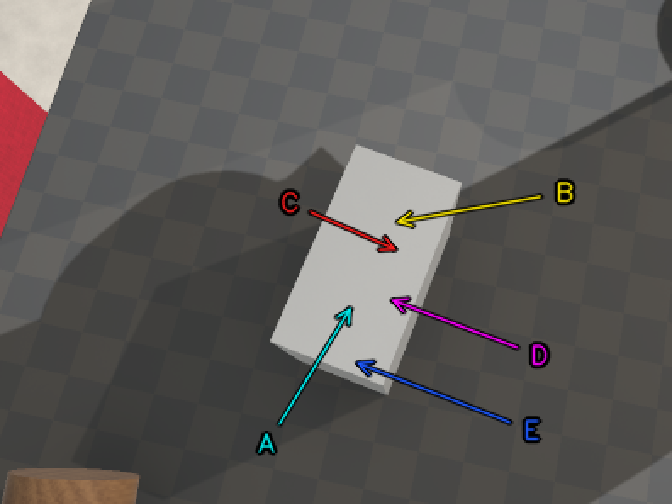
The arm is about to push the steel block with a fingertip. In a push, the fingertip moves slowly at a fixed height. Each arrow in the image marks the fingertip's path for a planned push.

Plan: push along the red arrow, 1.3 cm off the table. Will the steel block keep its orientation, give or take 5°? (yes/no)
no
